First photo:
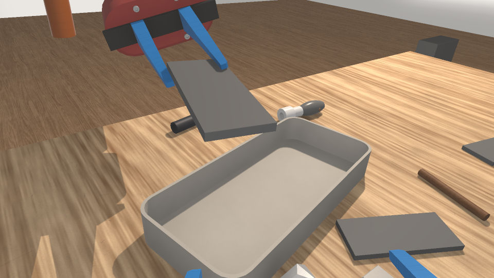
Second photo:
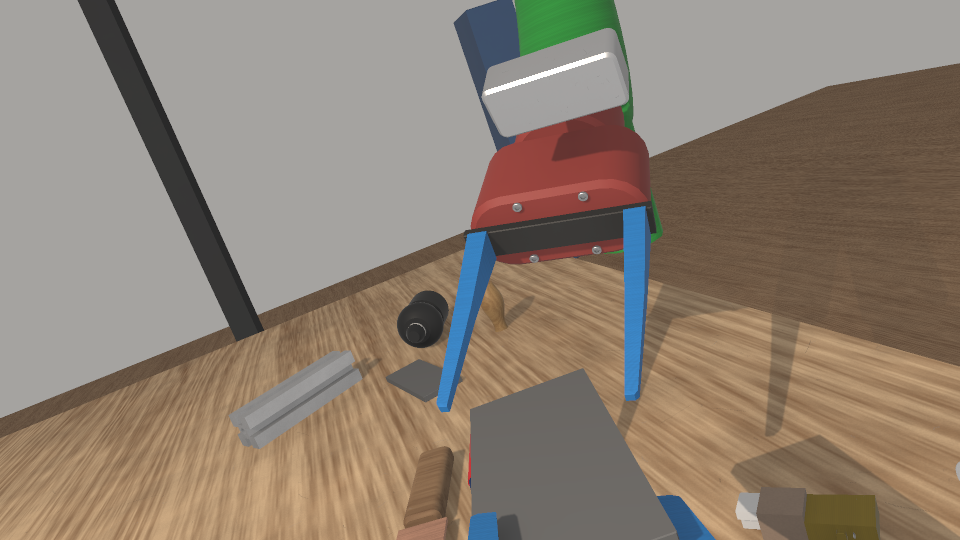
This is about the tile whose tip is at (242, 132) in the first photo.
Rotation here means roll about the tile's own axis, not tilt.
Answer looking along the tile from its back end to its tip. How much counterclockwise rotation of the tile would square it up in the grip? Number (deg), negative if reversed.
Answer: -15
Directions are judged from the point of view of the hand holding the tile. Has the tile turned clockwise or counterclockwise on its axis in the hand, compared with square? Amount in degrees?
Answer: 15 deg counterclockwise
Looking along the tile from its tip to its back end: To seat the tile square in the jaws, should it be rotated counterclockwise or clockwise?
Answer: Counterclockwise
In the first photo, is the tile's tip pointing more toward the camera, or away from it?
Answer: Toward
